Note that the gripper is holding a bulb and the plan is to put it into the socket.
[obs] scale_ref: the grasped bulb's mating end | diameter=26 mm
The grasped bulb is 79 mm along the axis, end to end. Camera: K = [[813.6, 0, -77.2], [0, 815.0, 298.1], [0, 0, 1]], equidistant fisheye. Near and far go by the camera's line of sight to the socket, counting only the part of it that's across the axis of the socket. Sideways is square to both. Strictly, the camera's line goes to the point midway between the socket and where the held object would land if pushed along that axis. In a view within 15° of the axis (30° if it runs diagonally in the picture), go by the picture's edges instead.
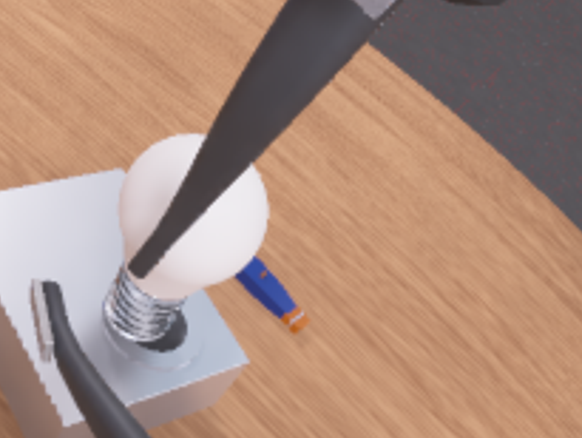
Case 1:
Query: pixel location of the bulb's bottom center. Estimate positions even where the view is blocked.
(135, 313)

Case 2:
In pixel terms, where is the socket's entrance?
(154, 321)

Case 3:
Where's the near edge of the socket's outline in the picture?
(139, 345)

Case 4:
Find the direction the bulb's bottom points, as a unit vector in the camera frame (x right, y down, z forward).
[-0.13, 0.59, 0.80]

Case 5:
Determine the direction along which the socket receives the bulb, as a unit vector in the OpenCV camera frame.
[-0.13, 0.59, 0.80]

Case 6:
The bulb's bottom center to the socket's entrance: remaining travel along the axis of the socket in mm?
2.2 mm

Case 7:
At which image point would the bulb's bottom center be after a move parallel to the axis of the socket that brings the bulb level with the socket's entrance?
(133, 317)

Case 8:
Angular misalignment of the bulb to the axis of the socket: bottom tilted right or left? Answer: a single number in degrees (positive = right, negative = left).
0

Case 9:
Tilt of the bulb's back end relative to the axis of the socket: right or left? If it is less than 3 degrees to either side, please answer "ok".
ok

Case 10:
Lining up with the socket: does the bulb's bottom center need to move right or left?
Right

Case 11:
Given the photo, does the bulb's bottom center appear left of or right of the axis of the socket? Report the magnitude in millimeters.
Left, 7.1 mm
